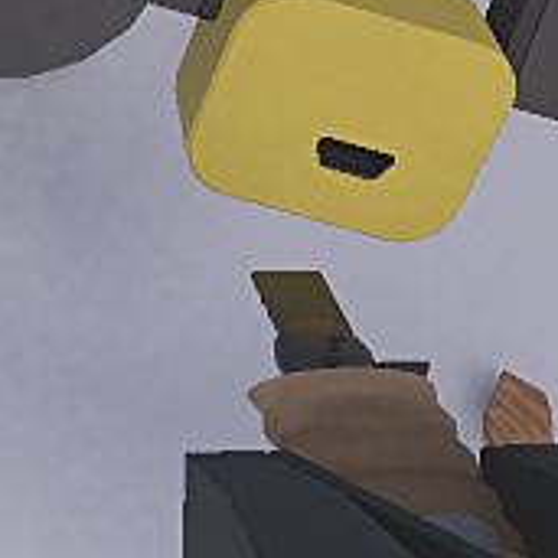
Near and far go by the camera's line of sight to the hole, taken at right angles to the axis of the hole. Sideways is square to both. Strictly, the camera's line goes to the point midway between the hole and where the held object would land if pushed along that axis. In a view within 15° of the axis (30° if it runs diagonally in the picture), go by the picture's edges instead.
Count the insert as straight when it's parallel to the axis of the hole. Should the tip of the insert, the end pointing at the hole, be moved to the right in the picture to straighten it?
Yes
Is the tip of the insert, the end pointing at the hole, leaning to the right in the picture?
No
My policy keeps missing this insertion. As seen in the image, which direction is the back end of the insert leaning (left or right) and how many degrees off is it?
Right, 7.0 degrees
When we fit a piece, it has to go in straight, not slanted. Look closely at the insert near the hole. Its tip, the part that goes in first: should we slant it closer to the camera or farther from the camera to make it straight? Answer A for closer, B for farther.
B
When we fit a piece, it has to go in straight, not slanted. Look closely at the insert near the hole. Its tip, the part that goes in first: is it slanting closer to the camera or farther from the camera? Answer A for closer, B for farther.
A
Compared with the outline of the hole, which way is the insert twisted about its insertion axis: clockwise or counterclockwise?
It's twisted counterclockwise.
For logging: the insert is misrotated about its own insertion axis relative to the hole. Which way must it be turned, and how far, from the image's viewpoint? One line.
clockwise 13.6 degrees
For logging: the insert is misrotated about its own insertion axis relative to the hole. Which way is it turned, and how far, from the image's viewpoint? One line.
counterclockwise 13.6 degrees
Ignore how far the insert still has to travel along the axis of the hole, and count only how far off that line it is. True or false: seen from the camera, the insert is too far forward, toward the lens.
False
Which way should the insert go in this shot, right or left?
It should go right.
